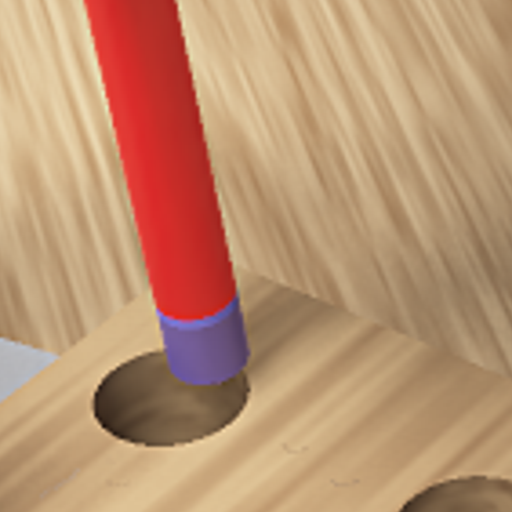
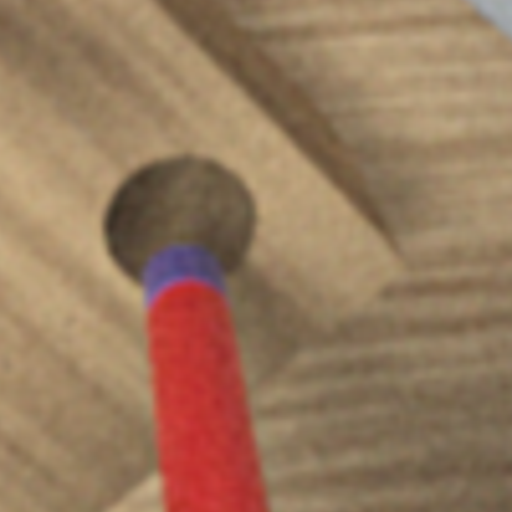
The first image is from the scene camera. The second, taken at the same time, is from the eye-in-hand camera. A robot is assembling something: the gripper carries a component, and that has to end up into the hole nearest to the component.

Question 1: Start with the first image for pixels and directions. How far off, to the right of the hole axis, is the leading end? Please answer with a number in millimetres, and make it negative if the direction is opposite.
4.0
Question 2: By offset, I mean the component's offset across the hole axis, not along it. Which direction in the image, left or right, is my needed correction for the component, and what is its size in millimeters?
Left, 4.0 mm
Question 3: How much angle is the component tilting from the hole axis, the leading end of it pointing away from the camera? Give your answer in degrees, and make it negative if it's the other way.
4
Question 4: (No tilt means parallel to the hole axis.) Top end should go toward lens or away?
away
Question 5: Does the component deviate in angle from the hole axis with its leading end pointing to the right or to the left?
Right
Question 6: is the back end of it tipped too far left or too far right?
left
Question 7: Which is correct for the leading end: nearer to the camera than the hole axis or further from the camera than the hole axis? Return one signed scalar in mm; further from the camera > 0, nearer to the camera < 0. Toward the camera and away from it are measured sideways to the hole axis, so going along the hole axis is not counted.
0.0
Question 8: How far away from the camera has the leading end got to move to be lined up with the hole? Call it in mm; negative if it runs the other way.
0.0
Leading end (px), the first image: [211, 364]
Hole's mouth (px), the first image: [171, 396]
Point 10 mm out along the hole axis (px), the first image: [158, 310]
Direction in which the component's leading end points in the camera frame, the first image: [0.06, 0.75, 0.66]
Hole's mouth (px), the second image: [180, 225]
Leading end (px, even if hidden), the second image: [182, 278]
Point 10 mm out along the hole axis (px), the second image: [194, 274]
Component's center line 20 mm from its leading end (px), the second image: [197, 376]
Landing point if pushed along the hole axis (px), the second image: [179, 263]
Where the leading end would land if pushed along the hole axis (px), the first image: [214, 389]
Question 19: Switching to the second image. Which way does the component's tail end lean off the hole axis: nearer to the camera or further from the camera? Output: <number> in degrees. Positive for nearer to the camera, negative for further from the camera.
4
